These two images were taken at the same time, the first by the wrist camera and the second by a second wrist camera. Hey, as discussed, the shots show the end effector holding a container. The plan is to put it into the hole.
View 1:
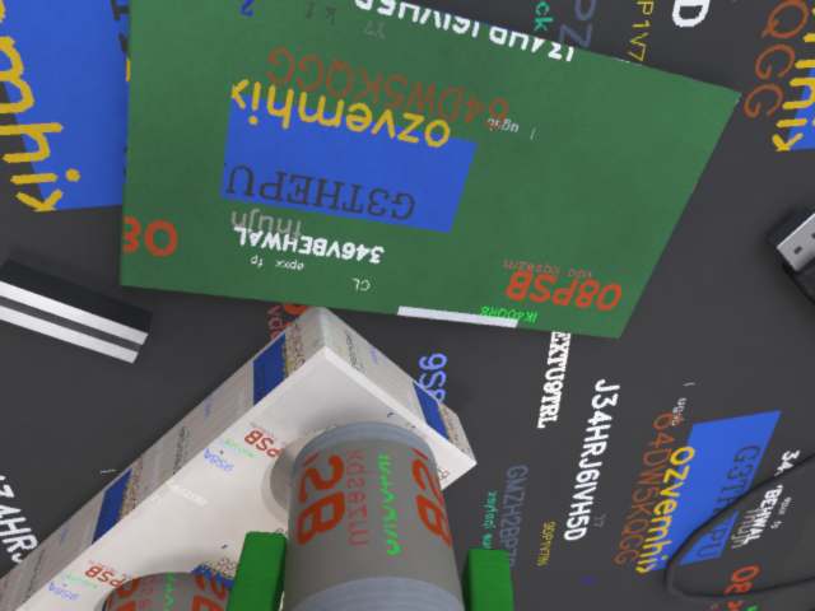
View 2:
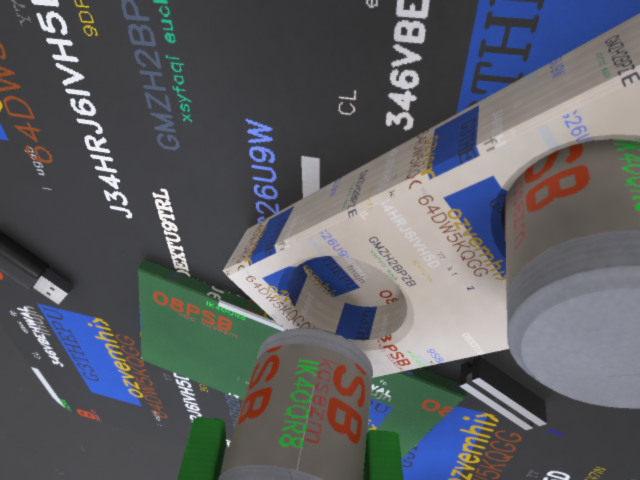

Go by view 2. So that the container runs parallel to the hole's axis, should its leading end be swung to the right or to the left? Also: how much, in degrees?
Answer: Right, 6 degrees
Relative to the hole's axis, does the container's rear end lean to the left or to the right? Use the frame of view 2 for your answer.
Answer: Right
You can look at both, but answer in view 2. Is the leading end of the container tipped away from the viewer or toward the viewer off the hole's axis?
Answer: Away
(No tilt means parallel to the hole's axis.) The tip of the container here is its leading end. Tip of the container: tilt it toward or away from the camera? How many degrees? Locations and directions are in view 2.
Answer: Toward, 2°
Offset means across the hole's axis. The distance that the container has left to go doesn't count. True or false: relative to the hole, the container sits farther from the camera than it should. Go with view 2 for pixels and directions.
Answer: True
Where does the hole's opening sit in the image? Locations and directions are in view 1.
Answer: [339, 482]
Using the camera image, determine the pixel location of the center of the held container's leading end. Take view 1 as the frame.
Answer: [364, 467]
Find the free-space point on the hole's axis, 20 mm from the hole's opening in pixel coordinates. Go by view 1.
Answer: [350, 555]
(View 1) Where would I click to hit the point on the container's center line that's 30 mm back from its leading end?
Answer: [372, 599]
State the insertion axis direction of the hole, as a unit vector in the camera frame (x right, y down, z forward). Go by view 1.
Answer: [-0.20, -0.52, 0.83]
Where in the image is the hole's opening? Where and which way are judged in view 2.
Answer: [343, 306]
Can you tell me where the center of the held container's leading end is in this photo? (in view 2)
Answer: [316, 359]
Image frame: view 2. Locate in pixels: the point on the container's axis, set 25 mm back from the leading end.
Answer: [297, 450]
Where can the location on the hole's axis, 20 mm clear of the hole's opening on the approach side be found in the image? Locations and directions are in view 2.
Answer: [323, 371]
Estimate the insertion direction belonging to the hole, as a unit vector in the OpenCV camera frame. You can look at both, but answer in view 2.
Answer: [0.28, -0.64, 0.71]
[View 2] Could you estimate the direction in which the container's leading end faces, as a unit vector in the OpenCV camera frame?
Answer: [0.18, -0.64, 0.75]
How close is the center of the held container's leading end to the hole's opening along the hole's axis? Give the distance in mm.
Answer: 9 mm
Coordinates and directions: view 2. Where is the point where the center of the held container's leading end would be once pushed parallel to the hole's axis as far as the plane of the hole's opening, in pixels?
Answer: [324, 333]
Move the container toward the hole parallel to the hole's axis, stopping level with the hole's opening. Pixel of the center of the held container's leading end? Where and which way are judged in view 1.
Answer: [358, 438]
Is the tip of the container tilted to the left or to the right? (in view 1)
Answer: The tip is tilted to the right.
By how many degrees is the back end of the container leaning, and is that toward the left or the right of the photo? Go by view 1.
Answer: 6°, toward the left.
